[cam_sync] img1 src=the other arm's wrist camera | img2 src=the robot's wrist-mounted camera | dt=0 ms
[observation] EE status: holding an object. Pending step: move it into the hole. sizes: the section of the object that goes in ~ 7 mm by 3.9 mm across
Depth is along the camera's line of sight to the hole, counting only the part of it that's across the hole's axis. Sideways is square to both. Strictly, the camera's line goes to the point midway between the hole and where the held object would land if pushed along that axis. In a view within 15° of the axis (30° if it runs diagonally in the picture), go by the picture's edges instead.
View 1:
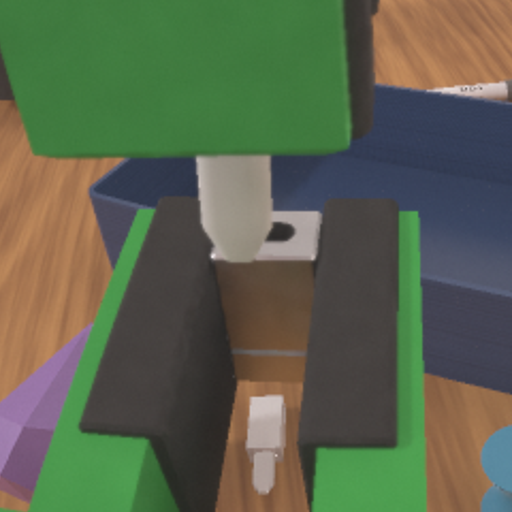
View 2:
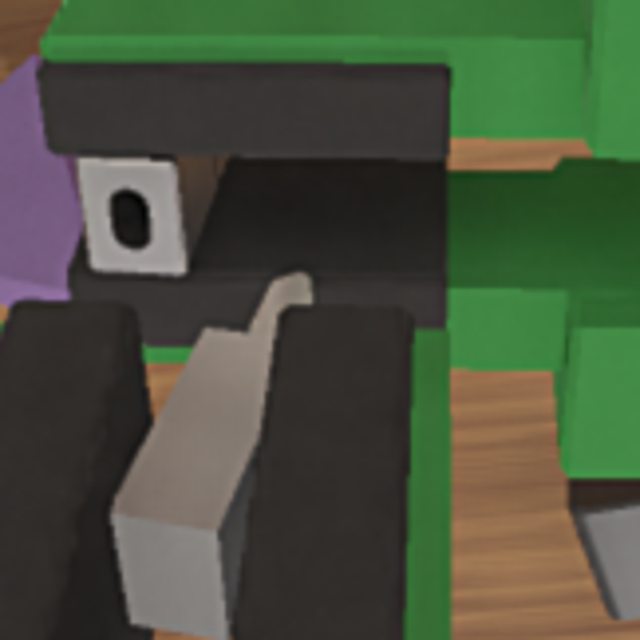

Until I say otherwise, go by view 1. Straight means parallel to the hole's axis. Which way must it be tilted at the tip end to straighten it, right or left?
right
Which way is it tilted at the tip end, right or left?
left
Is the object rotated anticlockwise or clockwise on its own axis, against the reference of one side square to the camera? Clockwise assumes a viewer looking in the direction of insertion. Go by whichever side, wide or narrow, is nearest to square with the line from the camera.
clockwise
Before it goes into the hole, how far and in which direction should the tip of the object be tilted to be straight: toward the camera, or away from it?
5.3° away from the camera
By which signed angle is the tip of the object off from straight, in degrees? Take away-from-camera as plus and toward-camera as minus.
-5.3°
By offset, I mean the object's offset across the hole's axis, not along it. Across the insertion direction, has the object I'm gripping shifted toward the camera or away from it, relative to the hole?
It has shifted toward the camera.
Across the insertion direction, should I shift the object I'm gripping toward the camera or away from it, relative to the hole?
I should shift it away from the camera.
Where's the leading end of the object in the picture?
(239, 257)
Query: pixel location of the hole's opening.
(267, 232)
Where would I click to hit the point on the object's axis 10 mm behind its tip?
(233, 168)
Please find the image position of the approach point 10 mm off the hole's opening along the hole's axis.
(259, 166)
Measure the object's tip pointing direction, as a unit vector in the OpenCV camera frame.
[-0.04, 0.91, 0.42]
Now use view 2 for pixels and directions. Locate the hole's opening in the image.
(130, 219)
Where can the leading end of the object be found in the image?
(301, 287)
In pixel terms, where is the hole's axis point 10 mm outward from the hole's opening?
(105, 277)
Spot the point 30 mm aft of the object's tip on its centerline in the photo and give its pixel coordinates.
(202, 504)
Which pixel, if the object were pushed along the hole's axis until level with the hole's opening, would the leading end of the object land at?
(317, 221)
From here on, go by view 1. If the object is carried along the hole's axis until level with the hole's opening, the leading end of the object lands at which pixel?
(252, 336)
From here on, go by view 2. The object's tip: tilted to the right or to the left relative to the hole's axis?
right
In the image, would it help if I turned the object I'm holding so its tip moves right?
No
